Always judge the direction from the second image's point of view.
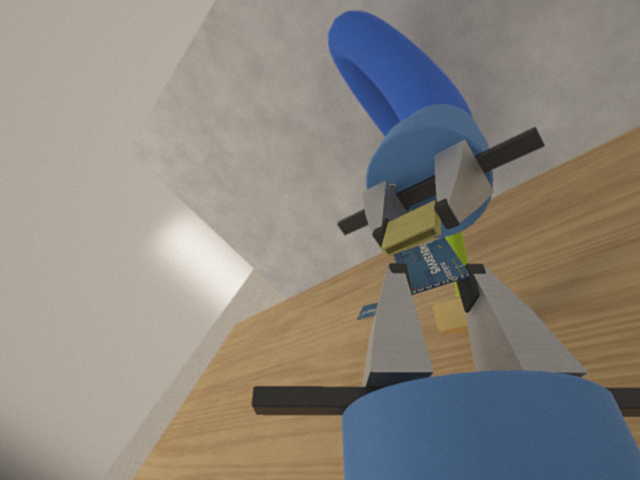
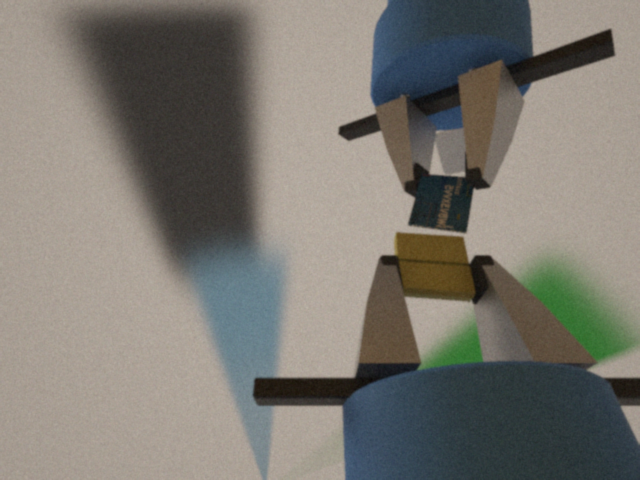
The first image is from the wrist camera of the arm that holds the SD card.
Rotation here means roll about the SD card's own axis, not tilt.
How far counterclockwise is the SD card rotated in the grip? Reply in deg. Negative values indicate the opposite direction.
-22.8
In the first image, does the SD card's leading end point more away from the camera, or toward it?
away
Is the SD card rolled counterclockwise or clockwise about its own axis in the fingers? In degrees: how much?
clockwise, 22.8°
